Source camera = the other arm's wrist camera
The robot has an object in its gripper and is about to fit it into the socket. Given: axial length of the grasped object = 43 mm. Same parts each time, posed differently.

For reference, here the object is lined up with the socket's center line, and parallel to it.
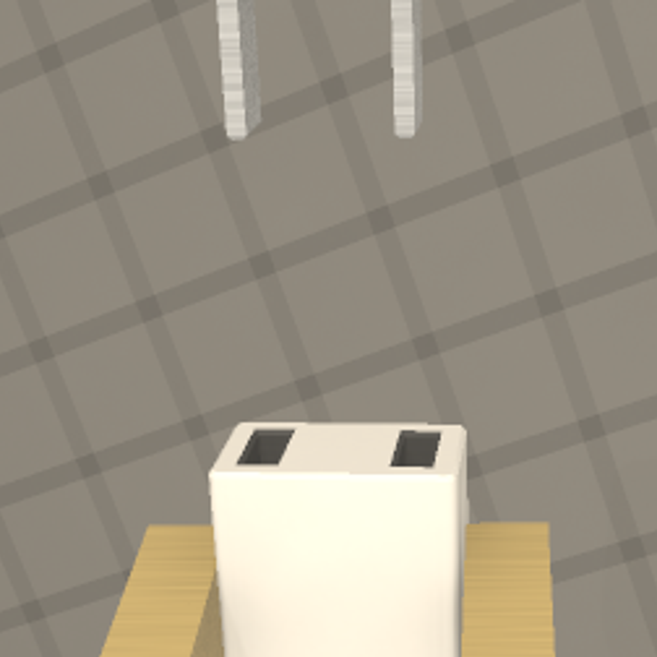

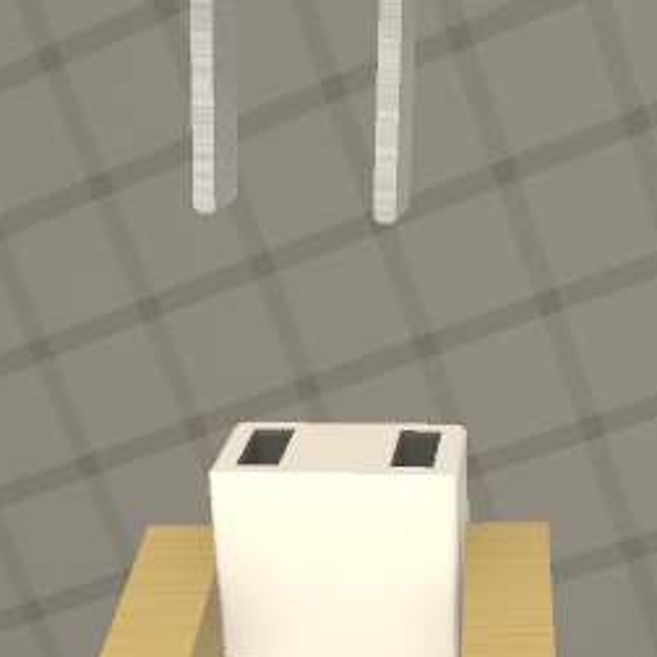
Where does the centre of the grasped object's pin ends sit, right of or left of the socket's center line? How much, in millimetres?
Left, 2.0 mm
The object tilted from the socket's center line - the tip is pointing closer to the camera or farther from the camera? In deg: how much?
Closer, 4°
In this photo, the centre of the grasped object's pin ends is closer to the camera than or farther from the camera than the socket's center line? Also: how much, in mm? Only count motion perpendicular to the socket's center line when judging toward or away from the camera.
Closer, 11.8 mm
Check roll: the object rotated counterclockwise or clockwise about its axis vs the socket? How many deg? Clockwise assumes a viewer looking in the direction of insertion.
Clockwise, 3°
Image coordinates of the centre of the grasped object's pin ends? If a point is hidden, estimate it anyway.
[303, 213]

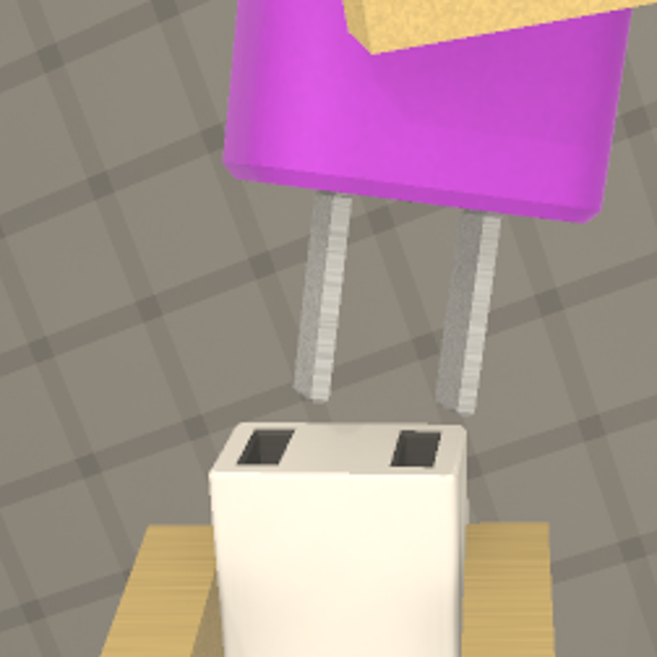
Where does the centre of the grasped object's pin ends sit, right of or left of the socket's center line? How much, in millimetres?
Right, 3.7 mm
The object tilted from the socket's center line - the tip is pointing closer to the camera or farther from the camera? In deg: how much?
Closer, 12°
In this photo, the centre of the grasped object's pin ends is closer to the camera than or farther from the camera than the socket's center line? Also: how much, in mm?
Farther, 2.7 mm
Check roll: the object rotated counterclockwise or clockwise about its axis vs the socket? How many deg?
Counterclockwise, 22°
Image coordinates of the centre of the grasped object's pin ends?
[382, 404]
